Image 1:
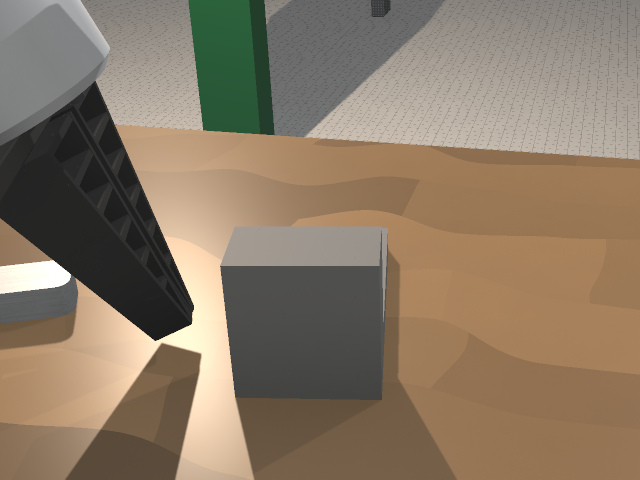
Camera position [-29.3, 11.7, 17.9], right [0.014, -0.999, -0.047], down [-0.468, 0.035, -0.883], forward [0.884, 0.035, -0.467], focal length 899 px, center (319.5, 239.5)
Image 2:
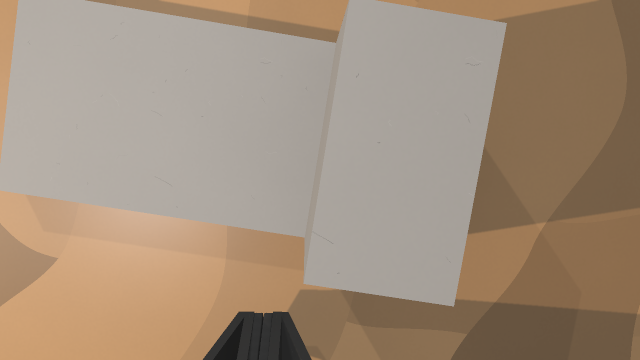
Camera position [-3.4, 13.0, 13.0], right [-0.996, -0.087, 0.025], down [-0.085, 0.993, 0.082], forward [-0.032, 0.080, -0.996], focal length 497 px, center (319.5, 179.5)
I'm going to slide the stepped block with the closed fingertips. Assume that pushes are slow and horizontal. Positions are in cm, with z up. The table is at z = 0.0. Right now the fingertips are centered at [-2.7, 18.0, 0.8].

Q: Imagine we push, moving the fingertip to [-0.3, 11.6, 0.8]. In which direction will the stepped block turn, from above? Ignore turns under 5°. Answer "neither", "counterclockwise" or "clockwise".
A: clockwise

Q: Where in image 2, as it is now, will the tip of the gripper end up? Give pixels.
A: [186, 65]

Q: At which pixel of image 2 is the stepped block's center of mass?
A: [295, 137]

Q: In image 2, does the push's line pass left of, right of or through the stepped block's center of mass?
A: Left of it
